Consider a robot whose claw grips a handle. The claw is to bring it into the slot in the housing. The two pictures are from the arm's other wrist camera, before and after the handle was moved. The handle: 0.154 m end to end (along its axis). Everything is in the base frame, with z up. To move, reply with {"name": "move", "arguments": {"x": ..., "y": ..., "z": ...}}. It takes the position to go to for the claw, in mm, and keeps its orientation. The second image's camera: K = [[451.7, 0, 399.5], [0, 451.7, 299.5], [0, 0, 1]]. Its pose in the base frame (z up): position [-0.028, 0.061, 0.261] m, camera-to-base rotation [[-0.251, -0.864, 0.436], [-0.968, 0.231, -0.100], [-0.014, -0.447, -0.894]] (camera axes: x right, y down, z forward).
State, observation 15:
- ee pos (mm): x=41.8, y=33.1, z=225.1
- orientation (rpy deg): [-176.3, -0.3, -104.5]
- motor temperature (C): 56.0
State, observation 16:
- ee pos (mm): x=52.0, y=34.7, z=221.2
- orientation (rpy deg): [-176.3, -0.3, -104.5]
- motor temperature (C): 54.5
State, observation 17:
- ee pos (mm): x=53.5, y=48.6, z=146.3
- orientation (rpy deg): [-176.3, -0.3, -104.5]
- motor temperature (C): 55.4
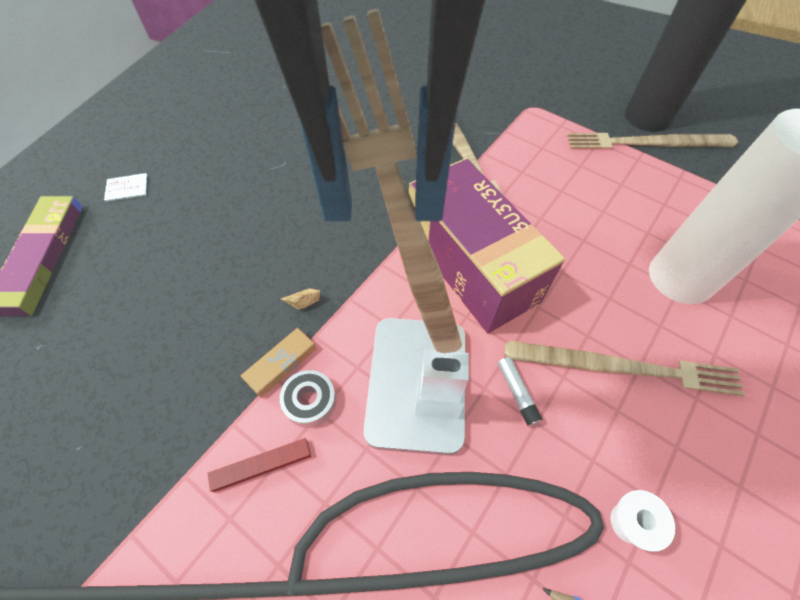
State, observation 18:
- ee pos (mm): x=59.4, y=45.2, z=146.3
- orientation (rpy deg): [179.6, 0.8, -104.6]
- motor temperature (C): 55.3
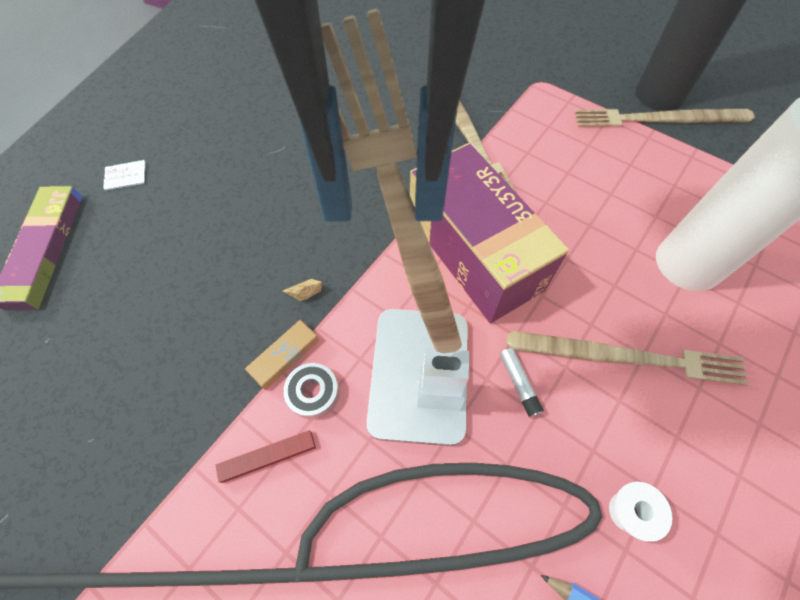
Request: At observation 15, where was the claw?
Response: x=41.8, y=33.1, z=225.1
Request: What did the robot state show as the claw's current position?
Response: x=59.4, y=45.2, z=146.3
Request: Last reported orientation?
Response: [179.6, 0.8, -104.6]
